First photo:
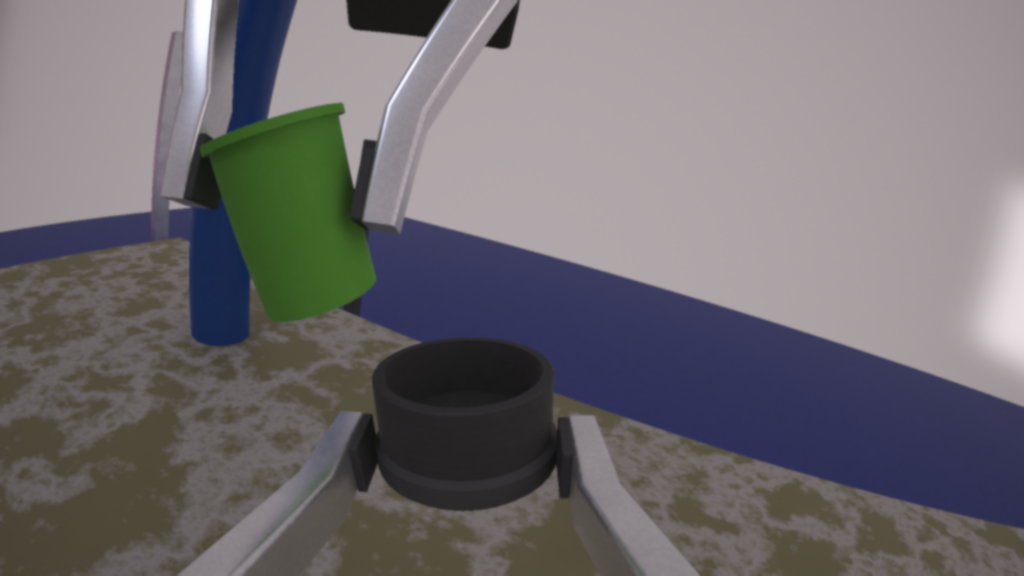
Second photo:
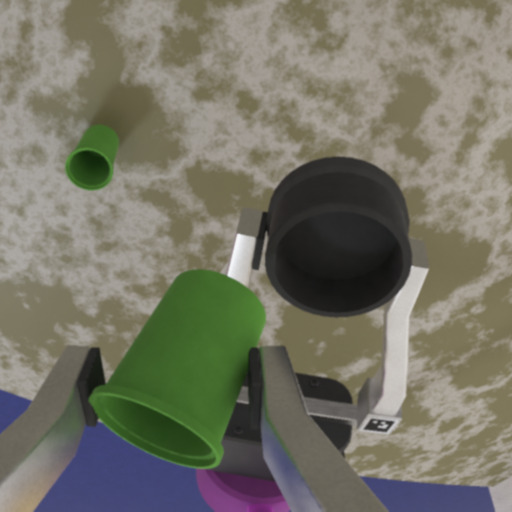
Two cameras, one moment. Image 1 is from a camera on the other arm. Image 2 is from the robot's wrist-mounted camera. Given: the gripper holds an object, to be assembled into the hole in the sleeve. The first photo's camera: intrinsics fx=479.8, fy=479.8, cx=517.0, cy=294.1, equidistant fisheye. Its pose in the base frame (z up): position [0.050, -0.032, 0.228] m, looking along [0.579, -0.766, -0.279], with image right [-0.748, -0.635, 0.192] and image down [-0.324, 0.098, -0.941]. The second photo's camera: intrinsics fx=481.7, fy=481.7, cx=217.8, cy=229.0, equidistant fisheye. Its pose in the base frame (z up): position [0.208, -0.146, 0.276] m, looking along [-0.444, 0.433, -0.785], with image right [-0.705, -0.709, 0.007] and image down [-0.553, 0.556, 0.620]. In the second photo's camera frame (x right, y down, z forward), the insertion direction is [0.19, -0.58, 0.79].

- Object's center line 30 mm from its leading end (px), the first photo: (281, 164)

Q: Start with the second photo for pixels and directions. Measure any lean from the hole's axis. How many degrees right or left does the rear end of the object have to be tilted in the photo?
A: 11° right.

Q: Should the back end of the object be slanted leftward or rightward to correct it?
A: It should be slanted rightward.
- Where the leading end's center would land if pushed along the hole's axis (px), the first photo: (331, 373)

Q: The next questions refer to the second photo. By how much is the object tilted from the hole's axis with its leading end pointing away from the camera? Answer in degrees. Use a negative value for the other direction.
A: -7

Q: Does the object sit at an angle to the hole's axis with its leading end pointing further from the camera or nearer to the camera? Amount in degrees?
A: Nearer, 7°
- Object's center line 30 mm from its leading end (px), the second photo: (169, 401)
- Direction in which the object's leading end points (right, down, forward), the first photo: [0.18, 0.91, 0.38]
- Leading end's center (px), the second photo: (217, 305)
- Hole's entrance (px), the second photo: (338, 266)

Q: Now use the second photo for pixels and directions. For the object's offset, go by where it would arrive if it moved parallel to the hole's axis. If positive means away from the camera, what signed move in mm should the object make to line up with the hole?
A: -2.1 mm
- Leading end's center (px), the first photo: (320, 294)
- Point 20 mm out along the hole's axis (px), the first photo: (459, 286)
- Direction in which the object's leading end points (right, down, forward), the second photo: [0.37, -0.64, 0.68]
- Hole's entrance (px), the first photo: (462, 368)
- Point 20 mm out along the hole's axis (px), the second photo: (338, 317)
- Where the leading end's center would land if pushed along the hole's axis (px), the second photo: (230, 258)

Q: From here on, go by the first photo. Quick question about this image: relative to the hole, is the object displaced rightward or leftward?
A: It's displaced leftward.

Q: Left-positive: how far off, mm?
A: 31.1 mm
